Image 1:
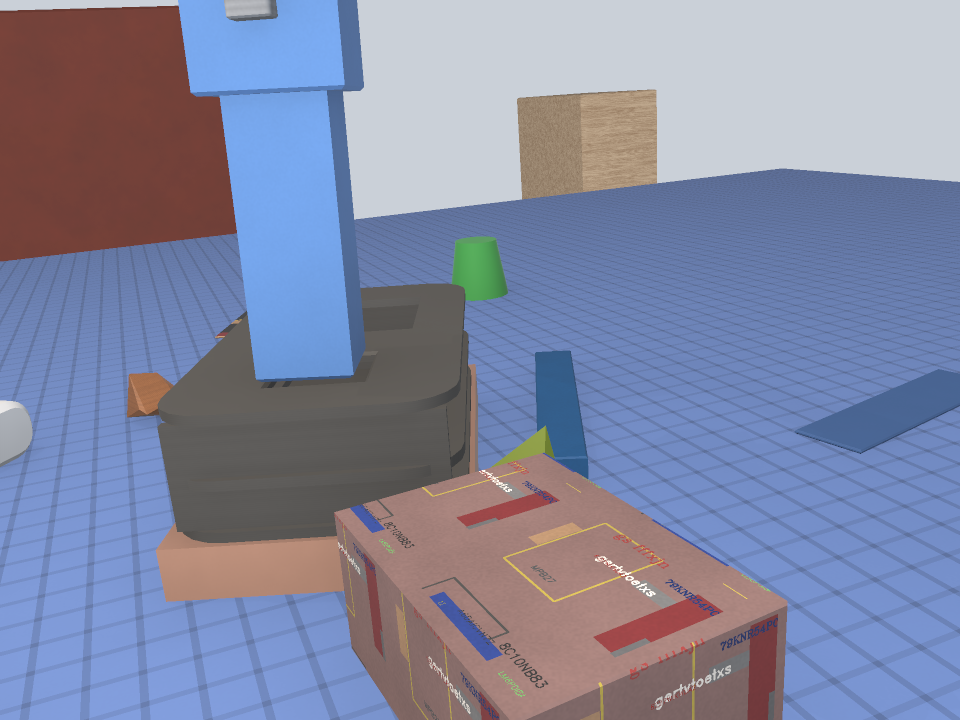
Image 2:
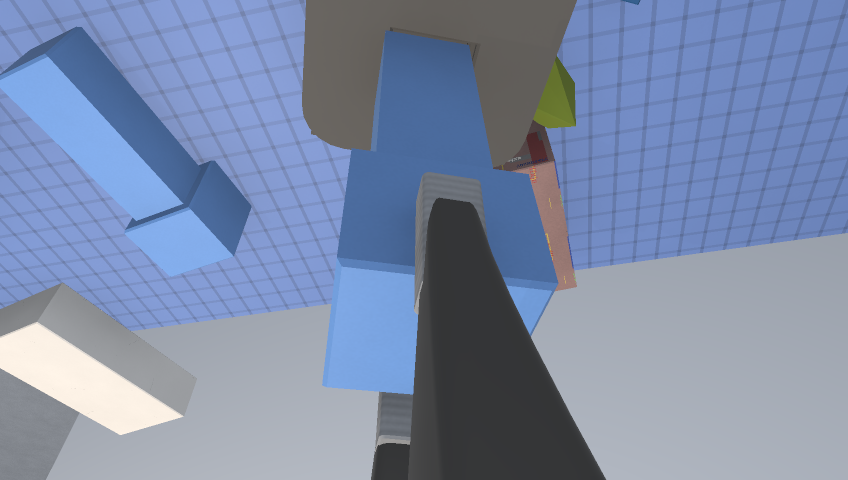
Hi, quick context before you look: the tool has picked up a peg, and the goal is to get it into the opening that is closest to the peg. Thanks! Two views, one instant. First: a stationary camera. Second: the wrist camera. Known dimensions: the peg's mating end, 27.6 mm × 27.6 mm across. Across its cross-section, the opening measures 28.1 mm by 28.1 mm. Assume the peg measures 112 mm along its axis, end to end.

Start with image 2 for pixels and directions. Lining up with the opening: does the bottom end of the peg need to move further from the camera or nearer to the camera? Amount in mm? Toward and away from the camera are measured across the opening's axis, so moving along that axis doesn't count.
further, 1.1 mm

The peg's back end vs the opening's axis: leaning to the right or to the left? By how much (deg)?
right, 1 degree

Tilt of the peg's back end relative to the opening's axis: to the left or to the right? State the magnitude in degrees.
right, 1 degree
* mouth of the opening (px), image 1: (322, 368)
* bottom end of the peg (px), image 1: (314, 366)
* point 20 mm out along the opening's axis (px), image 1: (314, 303)
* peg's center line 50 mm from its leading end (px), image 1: (295, 197)
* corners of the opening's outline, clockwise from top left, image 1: (285, 357), (375, 351), (364, 380), (264, 387)
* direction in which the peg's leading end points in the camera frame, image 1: [0.05, 0.96, 0.29]
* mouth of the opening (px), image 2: (427, 77)
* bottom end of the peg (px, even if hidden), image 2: (419, 75)
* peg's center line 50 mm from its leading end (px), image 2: (422, 158)
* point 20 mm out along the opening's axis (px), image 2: (427, 107)
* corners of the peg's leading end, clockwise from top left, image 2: (388, 32), (464, 46), (447, 113), (378, 102)
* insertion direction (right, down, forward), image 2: [0.00, -0.68, 0.73]
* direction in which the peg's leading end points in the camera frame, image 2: [-0.02, -0.68, 0.73]
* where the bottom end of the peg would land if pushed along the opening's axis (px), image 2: (419, 74)
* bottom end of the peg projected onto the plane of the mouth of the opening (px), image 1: (314, 368)

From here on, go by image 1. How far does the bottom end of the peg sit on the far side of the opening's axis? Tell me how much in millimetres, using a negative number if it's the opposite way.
1.2

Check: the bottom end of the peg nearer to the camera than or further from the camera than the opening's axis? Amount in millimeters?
further, 1.2 mm
